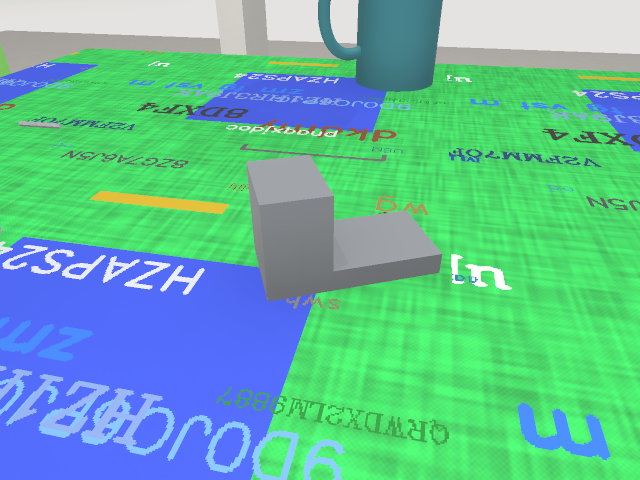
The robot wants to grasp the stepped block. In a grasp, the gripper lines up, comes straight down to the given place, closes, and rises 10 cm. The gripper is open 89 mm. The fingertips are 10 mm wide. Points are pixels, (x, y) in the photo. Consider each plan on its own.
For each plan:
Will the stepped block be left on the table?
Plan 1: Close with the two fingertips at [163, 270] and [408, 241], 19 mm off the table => No.
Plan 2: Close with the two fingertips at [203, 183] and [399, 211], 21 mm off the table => Yes.
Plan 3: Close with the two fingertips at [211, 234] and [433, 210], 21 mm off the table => No.
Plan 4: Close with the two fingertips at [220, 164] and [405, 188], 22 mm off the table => Yes.
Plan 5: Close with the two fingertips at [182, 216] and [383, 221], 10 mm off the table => Yes.
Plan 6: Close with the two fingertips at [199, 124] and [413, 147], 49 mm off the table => Yes.
